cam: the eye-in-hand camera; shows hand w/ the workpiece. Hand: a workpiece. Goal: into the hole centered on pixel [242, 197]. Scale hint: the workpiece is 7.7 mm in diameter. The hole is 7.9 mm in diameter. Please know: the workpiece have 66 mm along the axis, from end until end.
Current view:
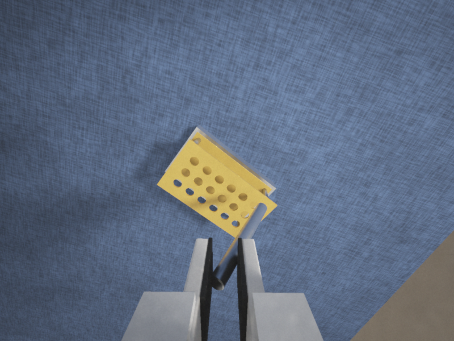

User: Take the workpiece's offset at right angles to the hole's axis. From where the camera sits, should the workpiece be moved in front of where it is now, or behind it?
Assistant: behind

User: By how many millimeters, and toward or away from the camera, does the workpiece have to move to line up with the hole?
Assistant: 6.7 mm away from the camera.

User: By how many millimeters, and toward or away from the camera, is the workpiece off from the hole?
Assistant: 6.7 mm toward the camera.

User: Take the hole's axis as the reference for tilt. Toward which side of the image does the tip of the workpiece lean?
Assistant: Right

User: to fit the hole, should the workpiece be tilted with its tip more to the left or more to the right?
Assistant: left

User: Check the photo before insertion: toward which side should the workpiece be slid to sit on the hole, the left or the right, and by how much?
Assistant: The left, 13.9 mm

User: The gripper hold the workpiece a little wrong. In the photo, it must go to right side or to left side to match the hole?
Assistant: Left side
